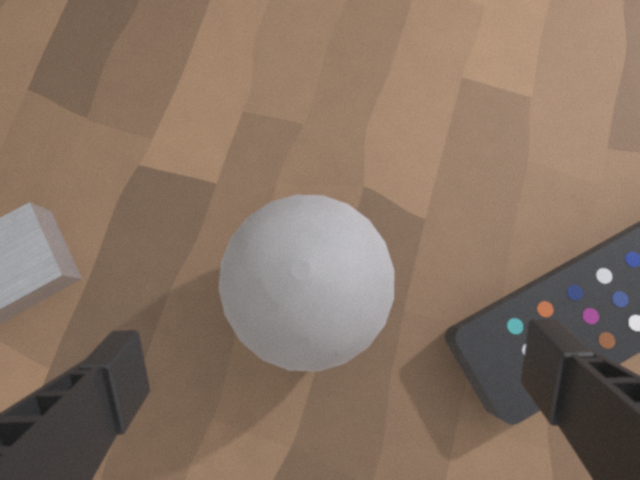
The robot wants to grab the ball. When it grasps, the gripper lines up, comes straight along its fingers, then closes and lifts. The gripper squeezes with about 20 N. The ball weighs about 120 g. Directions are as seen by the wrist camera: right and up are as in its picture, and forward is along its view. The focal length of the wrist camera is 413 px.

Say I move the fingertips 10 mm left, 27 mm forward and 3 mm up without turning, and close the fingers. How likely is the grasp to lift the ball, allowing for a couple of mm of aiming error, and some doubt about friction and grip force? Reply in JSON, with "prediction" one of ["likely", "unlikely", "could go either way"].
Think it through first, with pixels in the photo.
Open fingertips: (149, 328) and (451, 320)
Their height above the table: 74 mm
Way in: clear.
Between the pads: nothing. They close 6 mm short of it.
Answer: {"prediction": "unlikely"}
